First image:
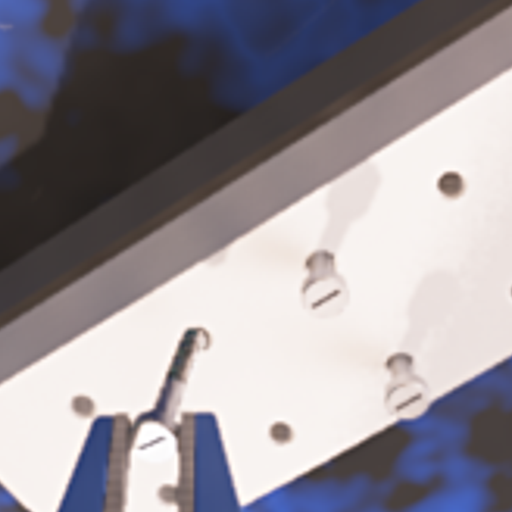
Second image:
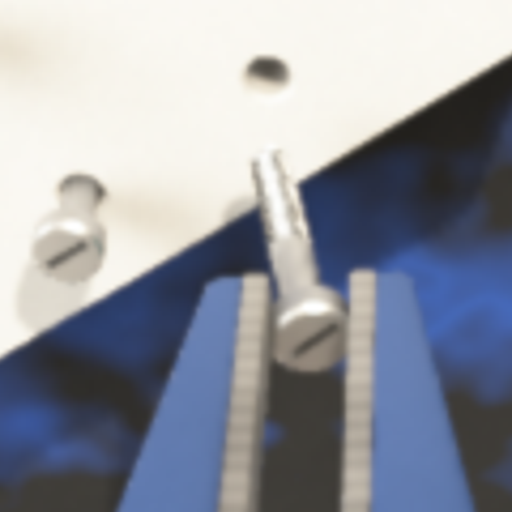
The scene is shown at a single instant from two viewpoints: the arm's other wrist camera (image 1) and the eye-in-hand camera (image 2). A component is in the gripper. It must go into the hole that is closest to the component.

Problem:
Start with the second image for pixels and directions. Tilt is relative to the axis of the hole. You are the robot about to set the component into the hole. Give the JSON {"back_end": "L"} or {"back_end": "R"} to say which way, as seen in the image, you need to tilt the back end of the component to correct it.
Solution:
{"back_end": "L"}

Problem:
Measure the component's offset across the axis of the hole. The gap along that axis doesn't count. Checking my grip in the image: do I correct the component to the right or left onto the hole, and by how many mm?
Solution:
Left, 0.8 mm

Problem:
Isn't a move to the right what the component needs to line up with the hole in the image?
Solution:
No

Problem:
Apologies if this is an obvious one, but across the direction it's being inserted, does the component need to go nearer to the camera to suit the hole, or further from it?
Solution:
nearer
